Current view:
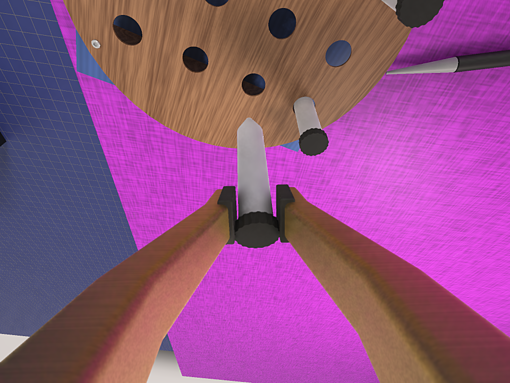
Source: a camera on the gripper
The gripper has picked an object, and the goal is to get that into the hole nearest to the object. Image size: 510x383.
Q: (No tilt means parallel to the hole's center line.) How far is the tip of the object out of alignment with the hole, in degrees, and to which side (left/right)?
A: 2 degrees, left

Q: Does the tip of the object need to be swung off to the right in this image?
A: Yes.

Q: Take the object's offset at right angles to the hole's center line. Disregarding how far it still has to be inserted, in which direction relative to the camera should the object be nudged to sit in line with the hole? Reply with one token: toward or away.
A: toward

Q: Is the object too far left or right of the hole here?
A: left
